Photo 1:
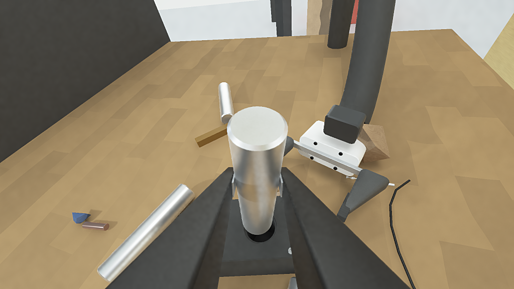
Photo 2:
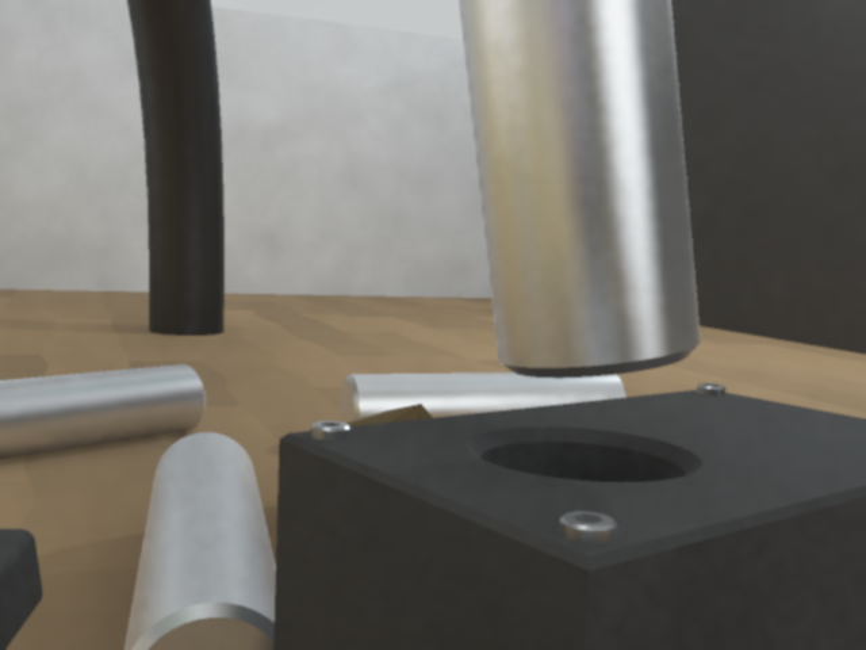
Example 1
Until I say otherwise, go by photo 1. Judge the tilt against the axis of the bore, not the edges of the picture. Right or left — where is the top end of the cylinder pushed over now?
It is pushed over to the right.

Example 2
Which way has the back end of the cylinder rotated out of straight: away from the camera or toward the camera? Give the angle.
Toward the camera, 7°

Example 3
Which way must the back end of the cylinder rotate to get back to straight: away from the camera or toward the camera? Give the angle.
Away from the camera, 7°

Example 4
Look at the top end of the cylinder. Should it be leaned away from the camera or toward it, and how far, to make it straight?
Away from the camera, 7 degrees

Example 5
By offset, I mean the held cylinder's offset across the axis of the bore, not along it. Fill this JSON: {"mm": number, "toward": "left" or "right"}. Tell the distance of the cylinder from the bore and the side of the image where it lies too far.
{"mm": 0.9, "toward": "left"}

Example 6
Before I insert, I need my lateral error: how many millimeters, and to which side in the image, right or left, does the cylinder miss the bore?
0.9 mm, left

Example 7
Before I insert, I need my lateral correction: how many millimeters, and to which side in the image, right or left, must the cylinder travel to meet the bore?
0.9 mm, right

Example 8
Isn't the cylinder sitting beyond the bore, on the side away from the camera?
Yes

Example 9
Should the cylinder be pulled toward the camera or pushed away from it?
pulled

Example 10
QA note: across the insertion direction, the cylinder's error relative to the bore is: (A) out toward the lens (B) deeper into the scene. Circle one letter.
B
